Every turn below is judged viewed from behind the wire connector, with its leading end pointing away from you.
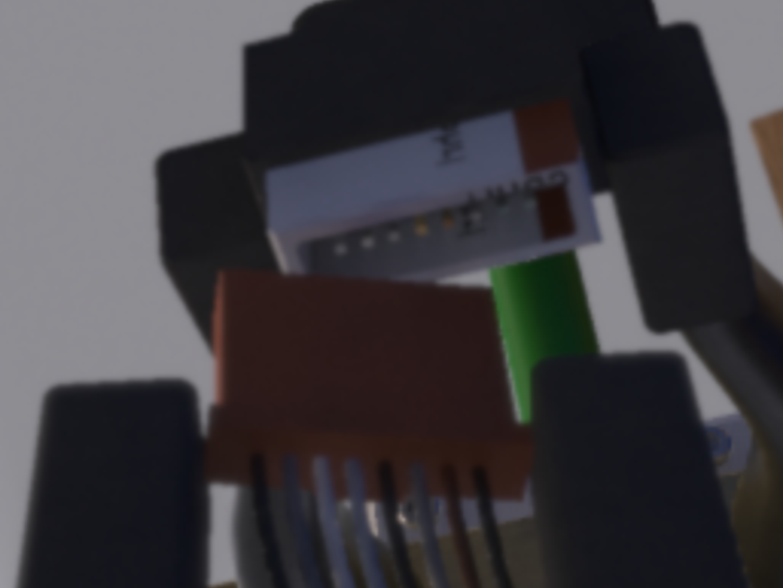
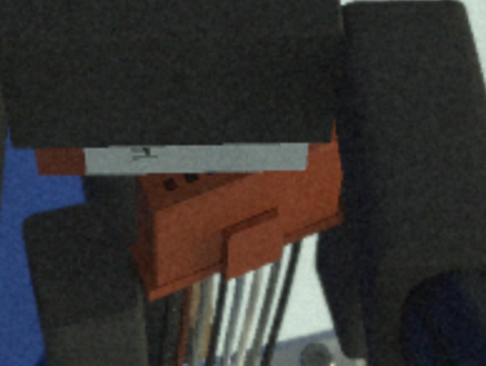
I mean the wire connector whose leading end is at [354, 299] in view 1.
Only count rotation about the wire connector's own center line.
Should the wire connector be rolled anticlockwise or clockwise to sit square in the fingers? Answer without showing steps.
anticlockwise
